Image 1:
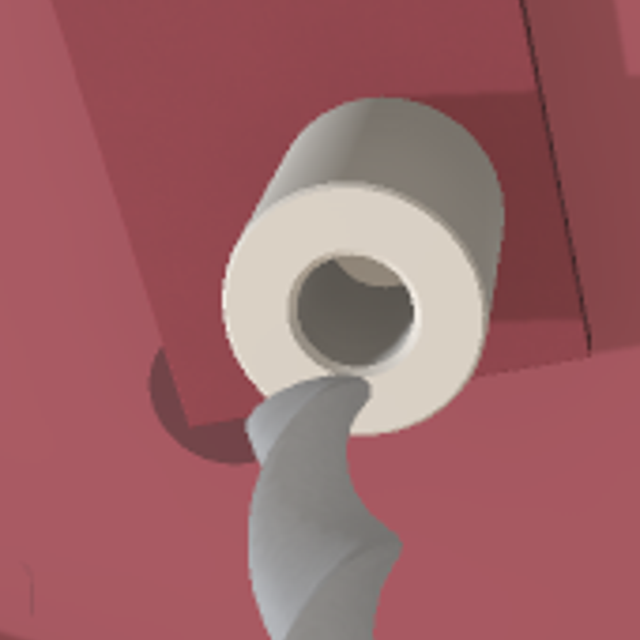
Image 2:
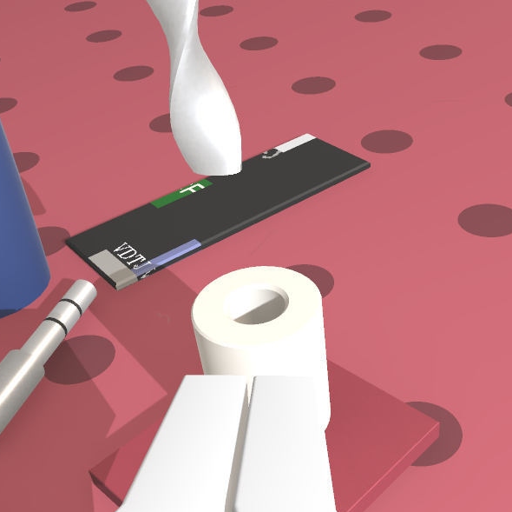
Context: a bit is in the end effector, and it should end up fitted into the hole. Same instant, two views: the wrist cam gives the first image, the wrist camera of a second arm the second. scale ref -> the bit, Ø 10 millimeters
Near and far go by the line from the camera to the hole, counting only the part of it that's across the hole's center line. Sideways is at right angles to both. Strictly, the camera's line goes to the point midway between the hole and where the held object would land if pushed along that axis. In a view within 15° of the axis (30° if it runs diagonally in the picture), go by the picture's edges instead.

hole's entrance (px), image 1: (354, 314)
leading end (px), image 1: (309, 408)
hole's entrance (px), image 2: (255, 303)
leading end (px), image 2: (216, 169)
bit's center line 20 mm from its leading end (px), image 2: (181, 34)
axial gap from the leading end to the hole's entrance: 27.7 mm
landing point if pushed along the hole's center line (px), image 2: (240, 309)
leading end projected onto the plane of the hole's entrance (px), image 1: (354, 281)
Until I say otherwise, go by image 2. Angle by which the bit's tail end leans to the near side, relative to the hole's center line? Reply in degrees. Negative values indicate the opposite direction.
-10
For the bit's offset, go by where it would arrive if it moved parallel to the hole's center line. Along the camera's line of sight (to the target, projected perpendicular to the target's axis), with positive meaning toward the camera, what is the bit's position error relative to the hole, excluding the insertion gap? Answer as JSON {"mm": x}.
{"mm": 1.2}
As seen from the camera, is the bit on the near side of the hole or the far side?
near
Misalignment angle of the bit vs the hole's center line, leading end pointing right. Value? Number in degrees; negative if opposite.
5
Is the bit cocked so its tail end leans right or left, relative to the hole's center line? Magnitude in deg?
left, 5 degrees
